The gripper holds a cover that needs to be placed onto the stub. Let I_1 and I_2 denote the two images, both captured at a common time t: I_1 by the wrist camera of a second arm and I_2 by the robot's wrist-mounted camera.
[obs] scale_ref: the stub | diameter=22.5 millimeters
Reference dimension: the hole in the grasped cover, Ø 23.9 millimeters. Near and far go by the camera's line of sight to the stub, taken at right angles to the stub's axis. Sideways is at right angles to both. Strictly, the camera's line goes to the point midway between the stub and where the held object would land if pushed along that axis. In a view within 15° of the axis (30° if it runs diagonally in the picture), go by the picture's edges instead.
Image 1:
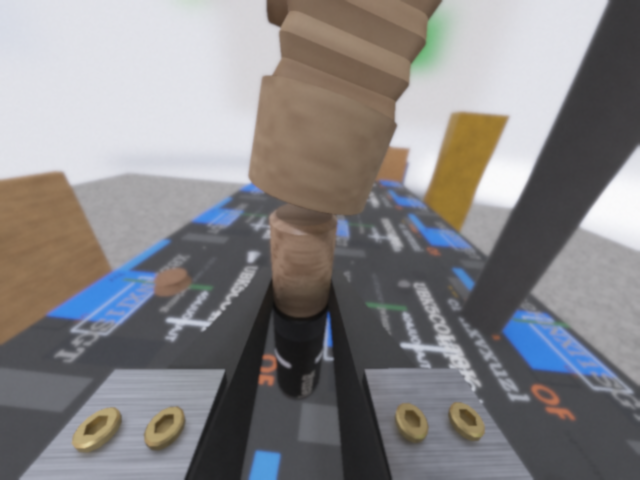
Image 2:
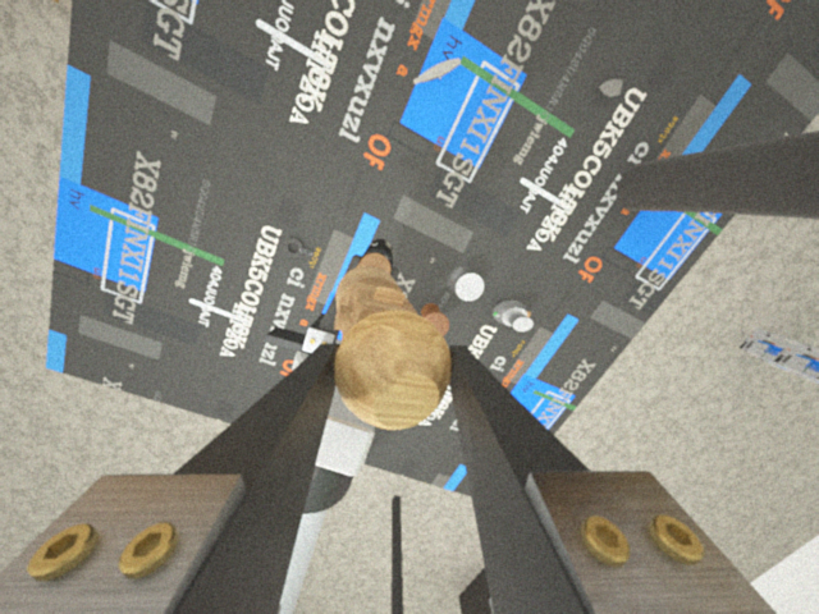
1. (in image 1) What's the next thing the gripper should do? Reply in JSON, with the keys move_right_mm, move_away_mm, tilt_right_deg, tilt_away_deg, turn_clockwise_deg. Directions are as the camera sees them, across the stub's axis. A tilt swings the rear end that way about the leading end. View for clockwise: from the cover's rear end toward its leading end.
{"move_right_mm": -0.8, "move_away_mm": 3.4, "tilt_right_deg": -13, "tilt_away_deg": -4, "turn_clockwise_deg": 0}

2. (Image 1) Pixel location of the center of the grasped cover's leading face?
[308, 190]

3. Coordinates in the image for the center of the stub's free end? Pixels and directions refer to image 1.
[304, 212]

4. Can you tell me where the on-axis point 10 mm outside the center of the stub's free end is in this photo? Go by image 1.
[305, 182]

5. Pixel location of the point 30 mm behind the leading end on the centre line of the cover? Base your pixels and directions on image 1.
[342, 65]

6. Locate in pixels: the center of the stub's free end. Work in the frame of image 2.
[369, 284]

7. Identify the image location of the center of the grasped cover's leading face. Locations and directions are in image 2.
[367, 295]

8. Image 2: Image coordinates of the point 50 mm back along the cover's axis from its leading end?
[383, 339]

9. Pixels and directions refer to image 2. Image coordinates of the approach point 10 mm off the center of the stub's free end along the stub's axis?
[367, 290]

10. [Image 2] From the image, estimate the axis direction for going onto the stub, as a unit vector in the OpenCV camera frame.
[-0.04, -0.38, 0.93]

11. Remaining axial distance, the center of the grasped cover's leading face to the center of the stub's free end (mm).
8.6 mm

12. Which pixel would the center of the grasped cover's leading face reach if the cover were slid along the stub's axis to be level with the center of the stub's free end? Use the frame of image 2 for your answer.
[369, 290]

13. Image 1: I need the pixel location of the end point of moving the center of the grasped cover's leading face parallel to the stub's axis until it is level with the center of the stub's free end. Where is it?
[306, 217]

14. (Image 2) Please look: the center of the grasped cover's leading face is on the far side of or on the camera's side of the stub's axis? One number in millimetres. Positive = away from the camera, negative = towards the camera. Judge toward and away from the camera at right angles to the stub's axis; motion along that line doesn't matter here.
3.4

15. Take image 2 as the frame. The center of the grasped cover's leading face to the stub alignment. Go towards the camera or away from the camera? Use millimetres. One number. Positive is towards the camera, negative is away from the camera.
3.4
